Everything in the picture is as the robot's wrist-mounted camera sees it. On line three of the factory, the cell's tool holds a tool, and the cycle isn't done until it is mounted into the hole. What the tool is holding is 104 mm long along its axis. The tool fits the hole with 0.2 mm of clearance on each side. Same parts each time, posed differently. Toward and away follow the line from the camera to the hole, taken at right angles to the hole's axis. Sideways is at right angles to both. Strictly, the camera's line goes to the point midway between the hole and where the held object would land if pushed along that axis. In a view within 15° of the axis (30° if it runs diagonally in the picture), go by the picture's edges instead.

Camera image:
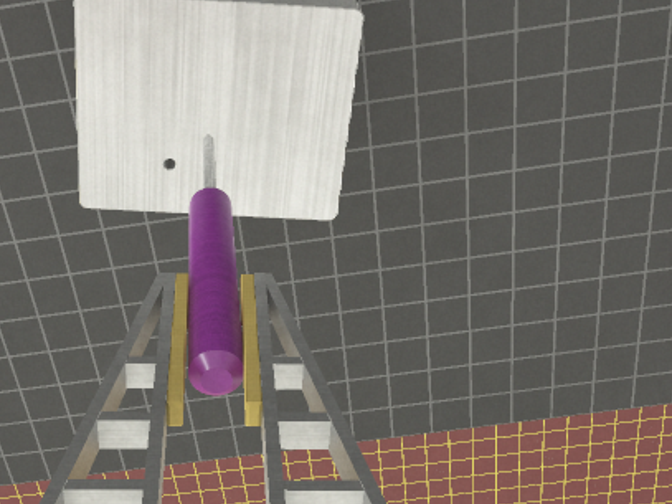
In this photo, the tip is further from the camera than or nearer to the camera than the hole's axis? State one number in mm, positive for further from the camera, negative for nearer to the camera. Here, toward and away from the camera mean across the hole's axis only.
-20

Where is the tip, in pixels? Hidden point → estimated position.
(208, 134)

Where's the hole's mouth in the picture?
(169, 164)

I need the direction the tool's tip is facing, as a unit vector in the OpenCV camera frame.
[-0.03, -0.54, 0.84]

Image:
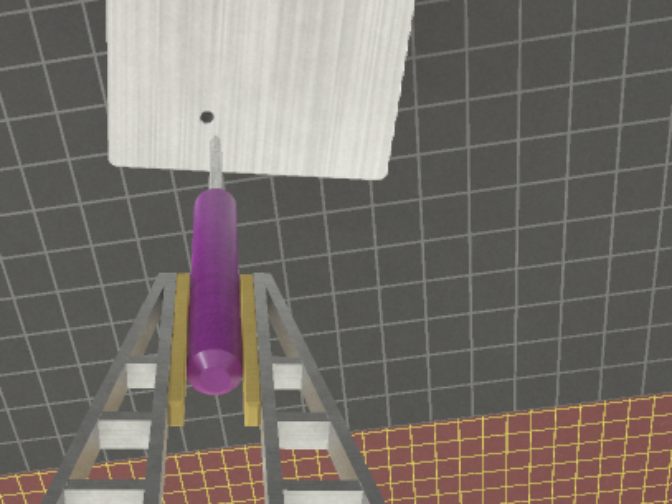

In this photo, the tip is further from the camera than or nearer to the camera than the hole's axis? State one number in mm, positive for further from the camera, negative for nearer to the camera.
1

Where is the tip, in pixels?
(215, 136)

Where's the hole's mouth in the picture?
(207, 117)

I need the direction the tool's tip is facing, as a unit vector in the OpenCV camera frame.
[-0.01, -0.53, 0.85]

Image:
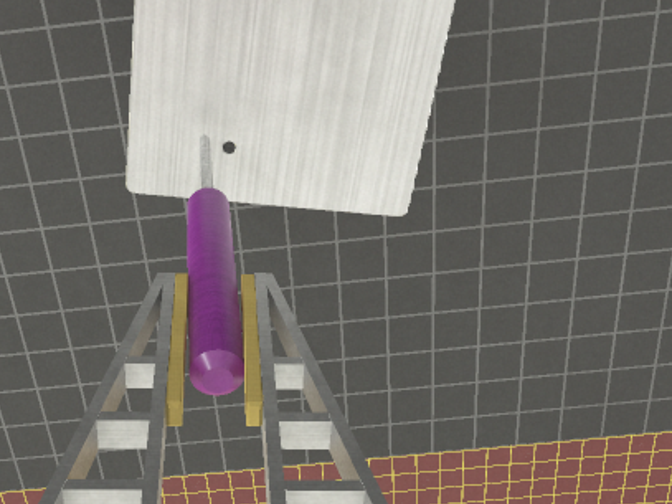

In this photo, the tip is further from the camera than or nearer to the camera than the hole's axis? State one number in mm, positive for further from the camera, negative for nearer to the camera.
-5

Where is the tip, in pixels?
(204, 134)

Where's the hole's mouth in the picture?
(229, 148)

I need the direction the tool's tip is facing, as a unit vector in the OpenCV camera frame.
[-0.04, -0.54, 0.84]

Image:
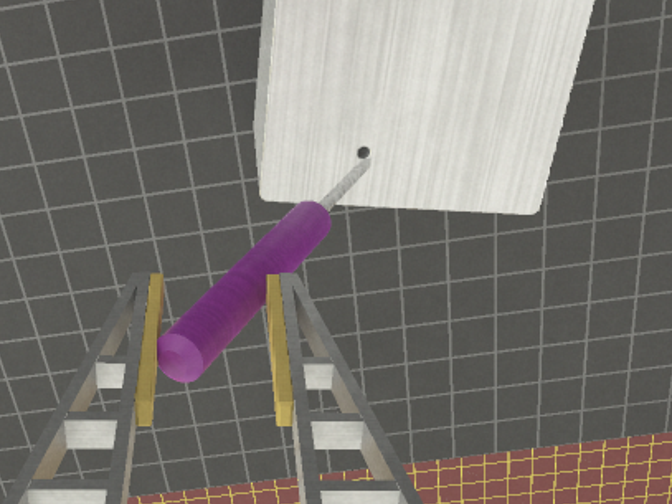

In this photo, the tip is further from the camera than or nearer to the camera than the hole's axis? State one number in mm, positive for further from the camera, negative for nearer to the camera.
-3

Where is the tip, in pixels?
(370, 158)

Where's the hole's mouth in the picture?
(363, 153)

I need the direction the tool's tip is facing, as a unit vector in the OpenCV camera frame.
[0.43, -0.45, 0.79]

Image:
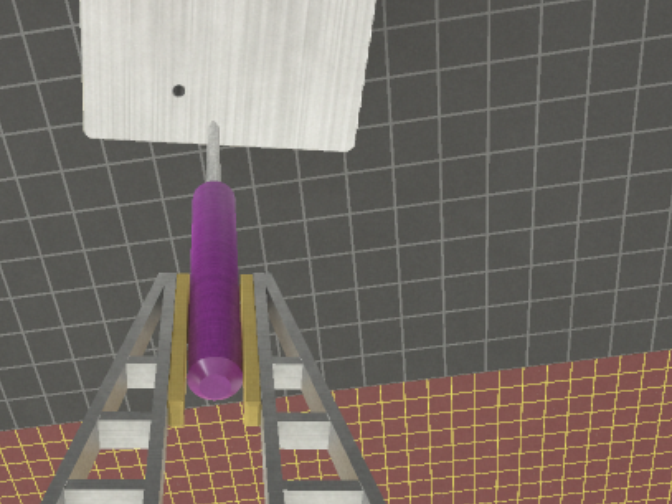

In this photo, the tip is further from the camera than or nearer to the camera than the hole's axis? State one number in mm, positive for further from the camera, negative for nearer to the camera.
-2

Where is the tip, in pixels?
(213, 121)

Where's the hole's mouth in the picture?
(179, 91)

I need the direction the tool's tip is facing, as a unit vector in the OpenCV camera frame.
[-0.01, -0.58, 0.82]

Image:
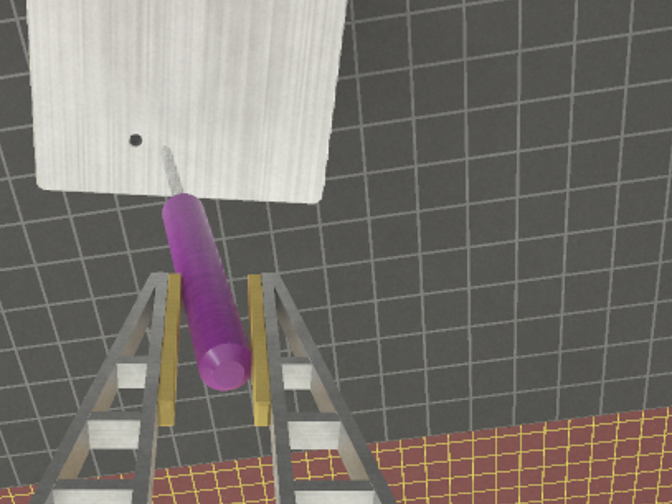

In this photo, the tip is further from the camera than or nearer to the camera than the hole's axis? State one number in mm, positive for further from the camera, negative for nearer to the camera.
-2

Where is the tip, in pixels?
(164, 146)

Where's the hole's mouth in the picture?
(135, 141)

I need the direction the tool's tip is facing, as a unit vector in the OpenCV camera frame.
[-0.16, -0.50, 0.85]

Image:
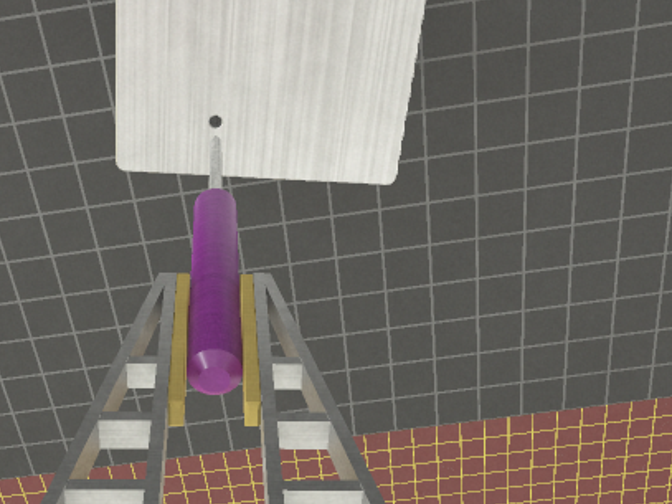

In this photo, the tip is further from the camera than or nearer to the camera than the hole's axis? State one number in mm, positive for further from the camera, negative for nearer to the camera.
0

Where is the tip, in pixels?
(215, 136)

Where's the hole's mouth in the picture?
(215, 122)

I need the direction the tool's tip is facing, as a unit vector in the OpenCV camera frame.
[-0.01, -0.53, 0.85]

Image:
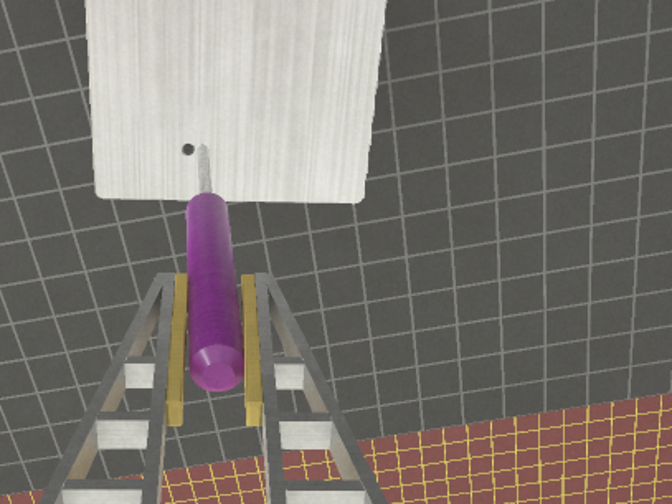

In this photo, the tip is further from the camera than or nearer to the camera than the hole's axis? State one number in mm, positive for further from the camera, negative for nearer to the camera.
-8

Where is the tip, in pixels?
(202, 144)

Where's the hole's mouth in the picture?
(188, 149)

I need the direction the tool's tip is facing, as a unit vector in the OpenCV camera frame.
[-0.05, -0.51, 0.86]
